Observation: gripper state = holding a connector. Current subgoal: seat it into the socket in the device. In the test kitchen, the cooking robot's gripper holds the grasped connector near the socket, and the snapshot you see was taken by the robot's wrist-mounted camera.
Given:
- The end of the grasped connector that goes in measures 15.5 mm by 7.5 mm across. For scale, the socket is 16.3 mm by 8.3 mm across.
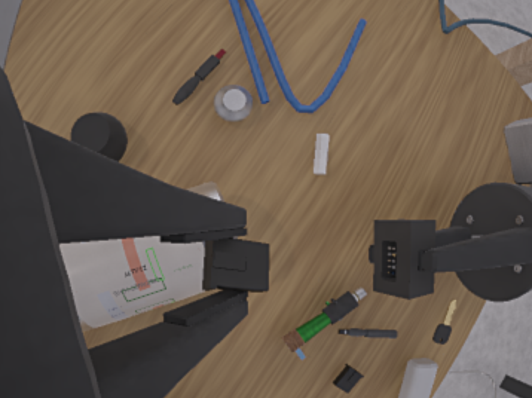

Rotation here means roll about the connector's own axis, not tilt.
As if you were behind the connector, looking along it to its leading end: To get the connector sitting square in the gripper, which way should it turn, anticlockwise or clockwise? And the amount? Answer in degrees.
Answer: 16° clockwise
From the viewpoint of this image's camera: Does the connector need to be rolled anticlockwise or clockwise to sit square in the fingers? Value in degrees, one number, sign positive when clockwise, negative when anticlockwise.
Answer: +16
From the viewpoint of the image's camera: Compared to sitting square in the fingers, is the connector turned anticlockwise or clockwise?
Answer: Anticlockwise
